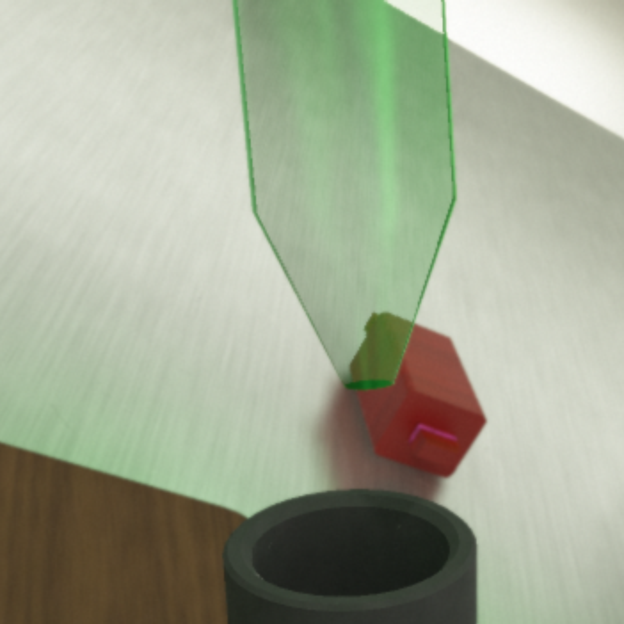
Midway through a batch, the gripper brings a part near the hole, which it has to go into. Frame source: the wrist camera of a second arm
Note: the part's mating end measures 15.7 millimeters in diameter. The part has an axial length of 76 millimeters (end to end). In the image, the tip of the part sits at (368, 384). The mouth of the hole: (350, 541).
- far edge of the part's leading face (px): (368, 379)
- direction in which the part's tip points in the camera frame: [0.06, 0.97, 0.23]
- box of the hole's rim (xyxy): [250, 498, 449, 591]
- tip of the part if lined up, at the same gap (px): (345, 392)
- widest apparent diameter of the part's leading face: 50 px
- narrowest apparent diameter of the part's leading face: 10 px
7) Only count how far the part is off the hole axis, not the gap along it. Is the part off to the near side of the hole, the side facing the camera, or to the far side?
far
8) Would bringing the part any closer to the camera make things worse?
No
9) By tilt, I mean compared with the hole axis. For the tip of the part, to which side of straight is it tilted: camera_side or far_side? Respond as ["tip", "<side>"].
["tip", "camera_side"]
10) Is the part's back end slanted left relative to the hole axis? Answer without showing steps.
yes
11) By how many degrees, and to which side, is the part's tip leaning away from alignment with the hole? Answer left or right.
3 degrees, right
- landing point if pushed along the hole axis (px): (372, 531)
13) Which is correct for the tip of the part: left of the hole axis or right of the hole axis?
right
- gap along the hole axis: 13.1 mm
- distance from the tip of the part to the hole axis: 2.4 mm
